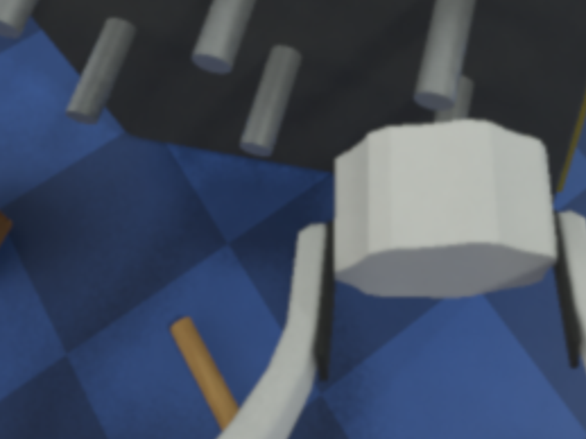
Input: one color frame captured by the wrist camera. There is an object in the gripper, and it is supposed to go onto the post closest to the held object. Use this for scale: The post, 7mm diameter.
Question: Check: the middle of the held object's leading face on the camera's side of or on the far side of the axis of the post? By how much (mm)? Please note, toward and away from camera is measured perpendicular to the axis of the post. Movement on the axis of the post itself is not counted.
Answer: 1.0 mm to the far side
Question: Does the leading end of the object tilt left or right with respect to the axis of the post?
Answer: Left
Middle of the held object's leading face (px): (441, 160)
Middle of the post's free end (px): (434, 101)
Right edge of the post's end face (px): (454, 105)
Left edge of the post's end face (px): (414, 97)
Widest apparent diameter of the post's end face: 41 px
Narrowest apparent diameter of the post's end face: 17 px
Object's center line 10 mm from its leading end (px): (444, 220)
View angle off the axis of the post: 66°
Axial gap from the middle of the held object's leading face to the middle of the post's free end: 9.6 mm
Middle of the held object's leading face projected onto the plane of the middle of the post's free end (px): (452, 107)
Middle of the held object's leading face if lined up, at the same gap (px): (422, 154)
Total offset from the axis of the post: 3.3 mm
